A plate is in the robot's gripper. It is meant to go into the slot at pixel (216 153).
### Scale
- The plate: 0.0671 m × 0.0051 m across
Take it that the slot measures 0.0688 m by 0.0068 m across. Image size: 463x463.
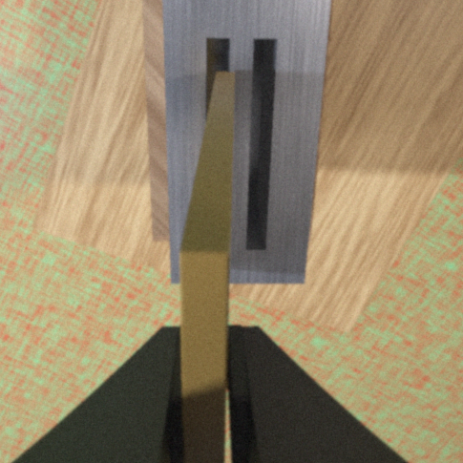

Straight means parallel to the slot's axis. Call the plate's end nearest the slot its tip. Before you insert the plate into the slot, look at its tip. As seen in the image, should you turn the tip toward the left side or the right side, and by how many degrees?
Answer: The left side, 3 degrees
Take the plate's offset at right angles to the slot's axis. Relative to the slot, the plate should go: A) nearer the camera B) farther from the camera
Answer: A
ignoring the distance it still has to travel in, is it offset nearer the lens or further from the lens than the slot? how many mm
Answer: further from the lens, 7.9 mm
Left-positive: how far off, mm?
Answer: -1.8 mm
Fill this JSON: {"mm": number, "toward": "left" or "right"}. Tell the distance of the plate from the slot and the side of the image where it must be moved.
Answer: {"mm": 1.8, "toward": "left"}
